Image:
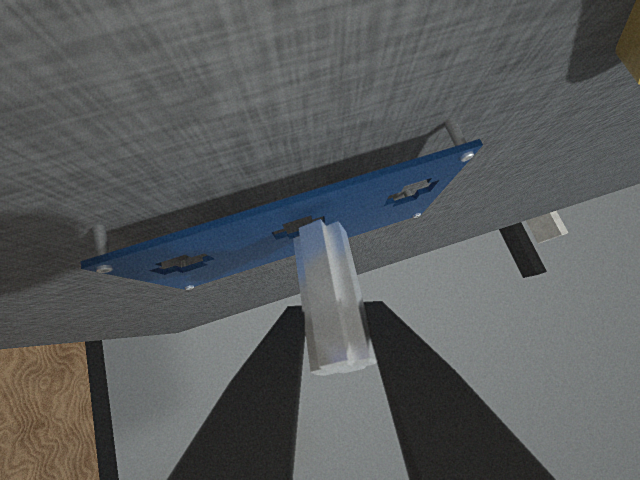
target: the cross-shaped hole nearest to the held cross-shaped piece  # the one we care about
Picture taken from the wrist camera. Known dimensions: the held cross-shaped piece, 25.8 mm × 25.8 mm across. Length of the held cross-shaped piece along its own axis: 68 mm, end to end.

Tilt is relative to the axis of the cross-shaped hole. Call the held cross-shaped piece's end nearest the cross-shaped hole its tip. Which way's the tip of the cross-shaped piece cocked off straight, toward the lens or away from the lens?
Away
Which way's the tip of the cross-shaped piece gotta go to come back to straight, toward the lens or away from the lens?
Toward
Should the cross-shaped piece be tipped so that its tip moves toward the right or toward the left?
Its tip should move toward the left.
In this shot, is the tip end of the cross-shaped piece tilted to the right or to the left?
It's tilted to the right.
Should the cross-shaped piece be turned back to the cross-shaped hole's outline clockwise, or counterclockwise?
clockwise
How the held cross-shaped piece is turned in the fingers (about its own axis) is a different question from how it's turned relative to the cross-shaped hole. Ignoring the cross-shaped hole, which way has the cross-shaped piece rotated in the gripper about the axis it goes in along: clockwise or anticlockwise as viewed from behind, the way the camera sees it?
anticlockwise
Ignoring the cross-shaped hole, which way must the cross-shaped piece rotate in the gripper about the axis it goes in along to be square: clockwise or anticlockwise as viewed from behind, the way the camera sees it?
clockwise
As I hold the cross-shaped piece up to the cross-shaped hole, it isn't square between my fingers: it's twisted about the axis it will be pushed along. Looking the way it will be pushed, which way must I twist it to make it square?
Clockwise
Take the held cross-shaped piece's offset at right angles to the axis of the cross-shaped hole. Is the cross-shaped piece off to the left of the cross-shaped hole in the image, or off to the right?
It's off to the right.
